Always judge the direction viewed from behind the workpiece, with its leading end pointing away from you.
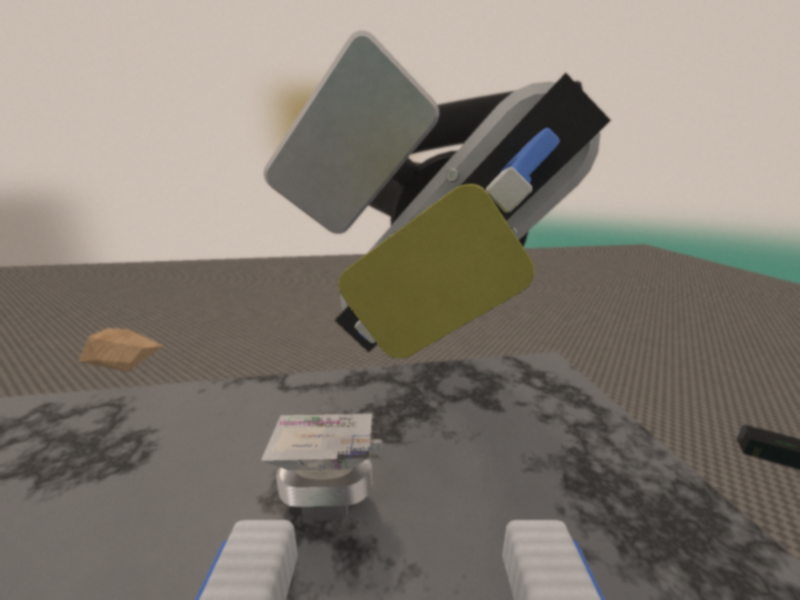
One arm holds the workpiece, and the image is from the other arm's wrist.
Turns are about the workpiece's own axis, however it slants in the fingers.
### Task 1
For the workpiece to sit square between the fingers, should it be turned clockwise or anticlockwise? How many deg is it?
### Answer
11° clockwise
